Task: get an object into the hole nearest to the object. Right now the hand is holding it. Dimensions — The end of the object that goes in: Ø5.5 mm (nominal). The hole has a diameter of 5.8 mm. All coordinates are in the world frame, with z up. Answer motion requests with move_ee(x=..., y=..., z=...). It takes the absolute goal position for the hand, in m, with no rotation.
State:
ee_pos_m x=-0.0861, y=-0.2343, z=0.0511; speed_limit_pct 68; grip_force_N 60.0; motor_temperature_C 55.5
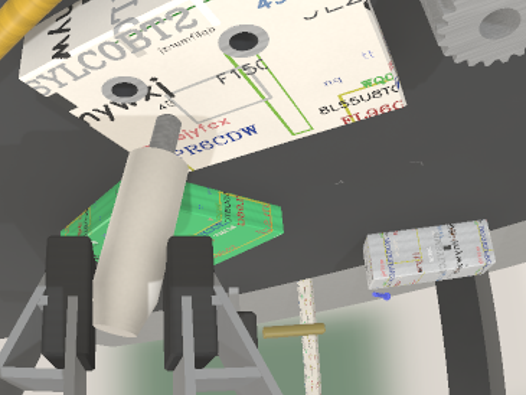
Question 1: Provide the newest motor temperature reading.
55.5 C
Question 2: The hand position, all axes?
x=-0.0861, y=-0.2343, z=0.0511
